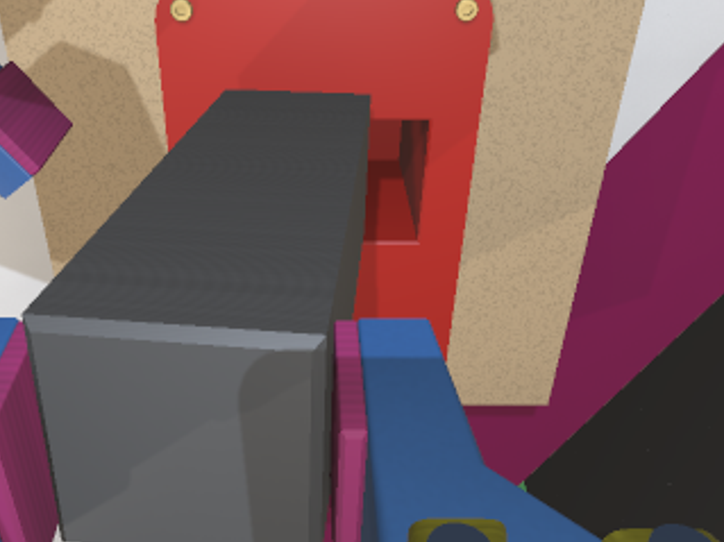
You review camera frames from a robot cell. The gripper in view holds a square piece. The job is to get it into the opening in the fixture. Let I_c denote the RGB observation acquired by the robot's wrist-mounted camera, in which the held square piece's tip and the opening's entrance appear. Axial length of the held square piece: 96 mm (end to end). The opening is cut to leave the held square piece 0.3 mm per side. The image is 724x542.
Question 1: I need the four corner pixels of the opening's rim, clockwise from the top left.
[287, 121], [429, 121], [417, 242], [288, 242]

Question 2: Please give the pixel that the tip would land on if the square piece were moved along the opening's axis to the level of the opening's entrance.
[298, 150]

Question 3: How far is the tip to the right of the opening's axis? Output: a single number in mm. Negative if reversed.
-12.1

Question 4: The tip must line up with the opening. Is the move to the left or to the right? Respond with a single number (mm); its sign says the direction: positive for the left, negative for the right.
-12.1

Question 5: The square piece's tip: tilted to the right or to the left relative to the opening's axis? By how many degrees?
right, 6°

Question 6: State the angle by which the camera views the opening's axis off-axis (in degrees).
27°

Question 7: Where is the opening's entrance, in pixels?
[355, 184]

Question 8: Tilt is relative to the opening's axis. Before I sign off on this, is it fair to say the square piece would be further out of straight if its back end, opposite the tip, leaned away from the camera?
No

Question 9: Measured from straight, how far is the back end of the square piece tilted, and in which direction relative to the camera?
8°, toward the camera

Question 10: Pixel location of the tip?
[297, 160]

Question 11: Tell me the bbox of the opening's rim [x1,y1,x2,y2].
[287, 121, 429, 242]

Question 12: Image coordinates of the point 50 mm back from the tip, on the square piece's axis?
[256, 261]

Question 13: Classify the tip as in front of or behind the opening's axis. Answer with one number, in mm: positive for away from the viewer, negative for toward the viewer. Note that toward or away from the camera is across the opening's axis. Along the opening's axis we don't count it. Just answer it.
-8.9

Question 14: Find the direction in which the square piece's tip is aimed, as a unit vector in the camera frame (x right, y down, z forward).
[0.13, -0.45, 0.88]
